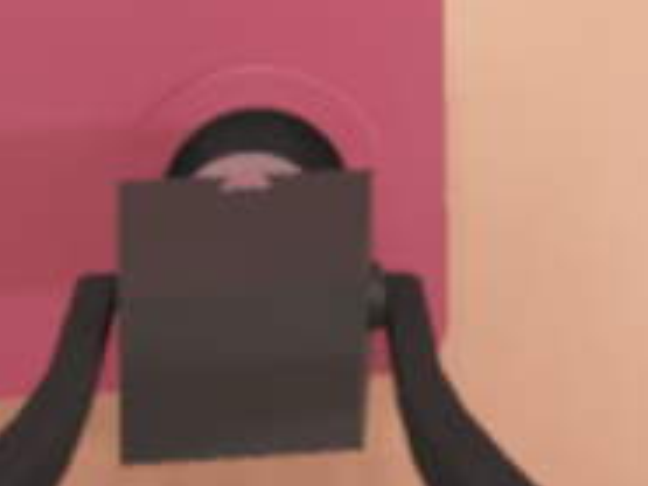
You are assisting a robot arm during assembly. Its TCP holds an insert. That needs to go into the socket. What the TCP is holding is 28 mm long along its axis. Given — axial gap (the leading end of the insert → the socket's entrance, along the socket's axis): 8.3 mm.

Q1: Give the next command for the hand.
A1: It's lined up and straight, so push it straight in.
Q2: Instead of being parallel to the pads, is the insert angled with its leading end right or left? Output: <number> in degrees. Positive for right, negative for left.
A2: 0
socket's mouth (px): (255, 203)
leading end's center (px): (249, 233)
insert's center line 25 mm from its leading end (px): (242, 359)
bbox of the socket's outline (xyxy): [164, 112, 345, 293]
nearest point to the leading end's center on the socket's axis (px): (254, 235)
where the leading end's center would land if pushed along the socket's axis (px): (251, 201)
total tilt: 0°
